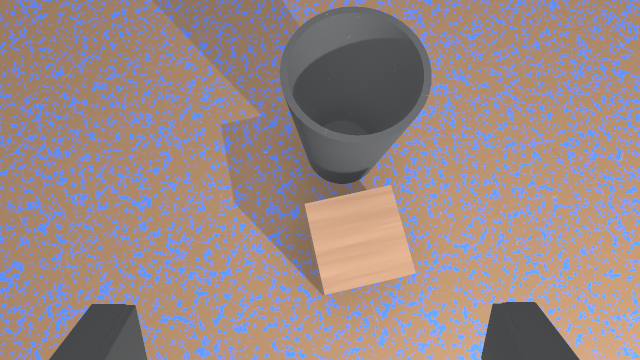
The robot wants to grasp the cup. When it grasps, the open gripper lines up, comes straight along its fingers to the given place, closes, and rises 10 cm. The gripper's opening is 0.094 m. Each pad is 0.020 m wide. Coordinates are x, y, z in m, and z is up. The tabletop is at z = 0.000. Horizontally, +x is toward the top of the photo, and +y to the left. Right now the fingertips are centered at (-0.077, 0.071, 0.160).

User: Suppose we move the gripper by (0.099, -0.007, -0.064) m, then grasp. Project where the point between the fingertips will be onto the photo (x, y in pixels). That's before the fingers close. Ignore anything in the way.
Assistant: (329, 103)

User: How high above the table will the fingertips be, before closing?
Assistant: 0.096 m

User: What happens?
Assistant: It's held firmly, and lifts cleanly.

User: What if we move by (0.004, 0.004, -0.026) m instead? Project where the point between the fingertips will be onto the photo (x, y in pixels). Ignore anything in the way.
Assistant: (303, 313)

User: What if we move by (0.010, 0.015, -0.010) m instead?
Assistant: (264, 294)
